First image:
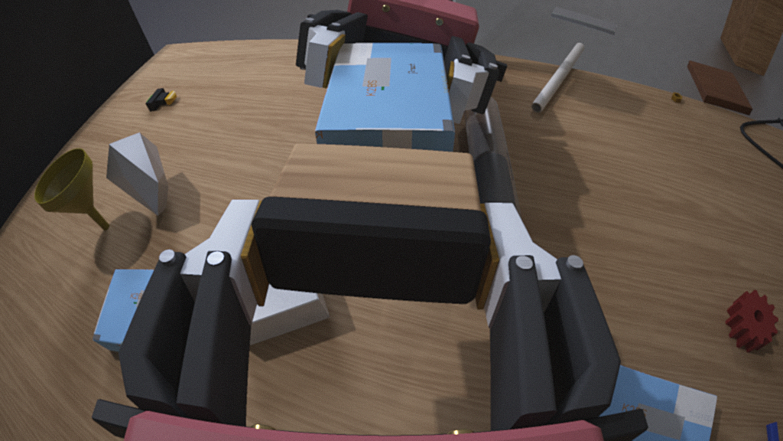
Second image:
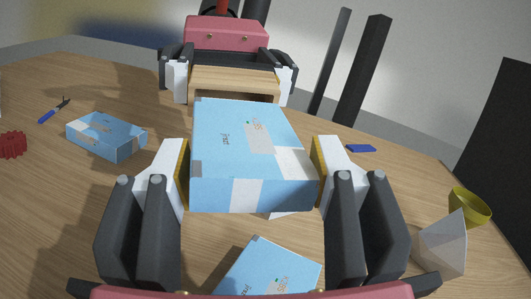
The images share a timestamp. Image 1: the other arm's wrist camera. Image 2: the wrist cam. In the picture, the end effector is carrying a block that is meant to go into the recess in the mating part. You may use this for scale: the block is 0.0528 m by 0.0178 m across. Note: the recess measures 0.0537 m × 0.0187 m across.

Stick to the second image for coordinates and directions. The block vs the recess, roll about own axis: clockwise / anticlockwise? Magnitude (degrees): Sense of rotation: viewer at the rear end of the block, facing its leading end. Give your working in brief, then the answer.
Across its leading end, its midline runs from [193, 110] to [275, 116]
Matched to the recess, that would run from [193, 111] to [276, 115]
So it's rolled about 2° clockwise
=> clockwise, 2°
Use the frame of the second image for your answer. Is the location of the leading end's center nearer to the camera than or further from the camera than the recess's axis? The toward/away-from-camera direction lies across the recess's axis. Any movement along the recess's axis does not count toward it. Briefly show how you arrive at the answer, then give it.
The second image: leading end at [235, 113], recess at [233, 103]
The first image: leading end at [384, 147], recess at [381, 179]
Let g be the gap along the axis, d the offset away from the second image's camera, and s the offset to the right in the second image
s ≈ 0.9 mm
In the second image it looks 6.2 mm out along the axis: 0.52 g + 0.85 d = 6.2
In the first image it looks 12.3 mm out along the axis: 0.59 g - 0.8 d + 0.05 s = 12.3
Solving: g = 16.8 mm, d = -3.0 mm
=> nearer
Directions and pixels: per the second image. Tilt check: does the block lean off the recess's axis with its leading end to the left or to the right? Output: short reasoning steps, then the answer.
Leading end at [235, 113]
50 mm back along its center line: [247, 159]
If it were straight, that would be at [240, 170]
The difference has a component of 7.6 px to the right
At about 2.1 px/mm, that's 7.6 / 2.1 = 3.6 mm
Its rear end leans asin(3.6 / 50) = 4° that way, so its leading end points to the left
=> left
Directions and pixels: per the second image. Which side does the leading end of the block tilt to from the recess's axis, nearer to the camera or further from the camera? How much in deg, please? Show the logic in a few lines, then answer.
Leading end at [235, 113]
50 mm back along its center line: [247, 159]
If it were straight, that would be at [240, 170]
The difference has a component of 9.9 px nearer to the camera
At about 1.51 px/mm, that's 9.9 / 1.51 = 6.6 mm
Its rear end leans asin(6.6 / 50) = 8° that way, so its leading end points further from the camera
=> further, 8°
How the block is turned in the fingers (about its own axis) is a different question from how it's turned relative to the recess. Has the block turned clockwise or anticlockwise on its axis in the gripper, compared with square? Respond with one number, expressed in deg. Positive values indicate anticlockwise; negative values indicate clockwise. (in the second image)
-11
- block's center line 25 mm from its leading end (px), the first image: [387, 111]
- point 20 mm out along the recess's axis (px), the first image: [386, 150]
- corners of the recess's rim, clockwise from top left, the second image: [194, 88], [274, 95], [269, 117], [193, 112]
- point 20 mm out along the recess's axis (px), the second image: [234, 120]
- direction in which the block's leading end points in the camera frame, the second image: [-0.20, -0.54, 0.82]
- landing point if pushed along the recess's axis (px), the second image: [234, 99]
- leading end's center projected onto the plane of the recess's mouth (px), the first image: [380, 172]
